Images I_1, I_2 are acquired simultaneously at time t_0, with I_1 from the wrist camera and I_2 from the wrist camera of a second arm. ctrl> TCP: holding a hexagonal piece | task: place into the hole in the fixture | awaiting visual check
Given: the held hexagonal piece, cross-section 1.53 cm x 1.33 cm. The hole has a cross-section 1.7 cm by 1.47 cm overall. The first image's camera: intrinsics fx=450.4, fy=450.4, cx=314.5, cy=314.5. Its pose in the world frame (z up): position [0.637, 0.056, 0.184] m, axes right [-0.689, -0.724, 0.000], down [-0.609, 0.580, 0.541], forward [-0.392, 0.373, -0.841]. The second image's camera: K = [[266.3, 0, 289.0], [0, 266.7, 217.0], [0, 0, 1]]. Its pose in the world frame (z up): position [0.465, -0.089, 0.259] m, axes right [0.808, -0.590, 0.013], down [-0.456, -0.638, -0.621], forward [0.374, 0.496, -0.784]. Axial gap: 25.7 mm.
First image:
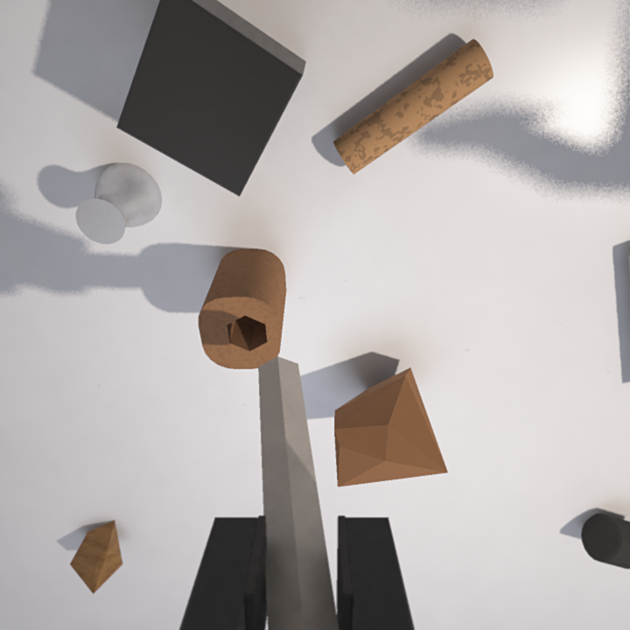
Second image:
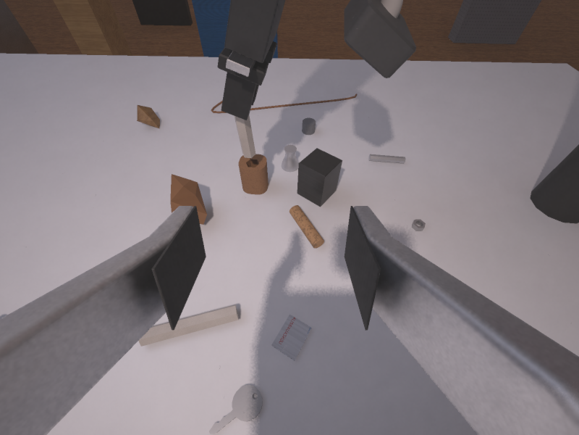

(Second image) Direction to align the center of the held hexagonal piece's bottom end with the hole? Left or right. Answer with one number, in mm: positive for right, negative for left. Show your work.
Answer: Tip at (249, 153), hole at (252, 163)
Gap along the axis ≈ 25.7 mm
Pushed straight in, it lands at (251, 170)
Its miss has a component of 2.2 px left
Scale that way ≈ 0.83 px/mm
Offset = 2.2 / 0.83 = 2.7 mm
So: 2.7
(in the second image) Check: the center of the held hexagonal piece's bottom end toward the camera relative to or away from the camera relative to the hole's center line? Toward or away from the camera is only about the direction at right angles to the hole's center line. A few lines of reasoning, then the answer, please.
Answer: The second image: tip at (249, 153), hole at (252, 163)
The first image: tip at (278, 374), hole at (247, 333)
Let g be the gap along the axis, d the offset away from the second image's camera, and s the offset to the right in the second image
s ≈ -2.7 mm
In the second image it looks 10.9 mm out along the axis: 0.77 g + 0.64 d = 10.9
In the first image it looks 13.1 mm across the axis (right is positive): -0.85 d - 0.53 s = 13.1
Solving: g = 25.6 mm, d = -13.7 mm
So: toward
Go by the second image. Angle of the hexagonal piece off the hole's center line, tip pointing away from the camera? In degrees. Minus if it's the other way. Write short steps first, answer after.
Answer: Tip at (249, 153)
30 mm back along its center line: (244, 132)
If it were straight, that would be at (246, 130)
The difference has a component of 2.0 px toward the camera
At about 0.56 px/mm, that's 2.0 / 0.56 = 3.6 mm
Its tail end leans asin(3.6 / 30) = 7° that way, so its tip points away from the camera
So: 7
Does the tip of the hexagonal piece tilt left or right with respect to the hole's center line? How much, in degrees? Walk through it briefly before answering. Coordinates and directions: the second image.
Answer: Tip at (249, 153)
30 mm back along its center line: (244, 132)
If it were straight, that would be at (246, 130)
The difference has a component of 1.4 px left
At about 0.98 px/mm, that's 1.4 / 0.98 = 1.4 mm
Its tail end leans asin(1.4 / 30) = 3° that way, so its tip points right
So: right, 3°
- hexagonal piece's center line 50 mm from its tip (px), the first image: (291, 508)
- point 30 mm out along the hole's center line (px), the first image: (235, 386)
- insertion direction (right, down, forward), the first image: [0.00, -0.54, 0.84]
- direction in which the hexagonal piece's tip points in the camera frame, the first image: [-0.13, -0.54, 0.83]
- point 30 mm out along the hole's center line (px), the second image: (250, 142)
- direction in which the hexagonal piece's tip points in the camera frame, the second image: [0.01, 0.52, 0.86]
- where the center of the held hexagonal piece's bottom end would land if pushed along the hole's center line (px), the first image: (283, 330)
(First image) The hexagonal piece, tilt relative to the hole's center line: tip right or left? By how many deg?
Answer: left, 7°
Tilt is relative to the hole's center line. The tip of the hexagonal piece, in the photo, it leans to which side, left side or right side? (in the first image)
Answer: left
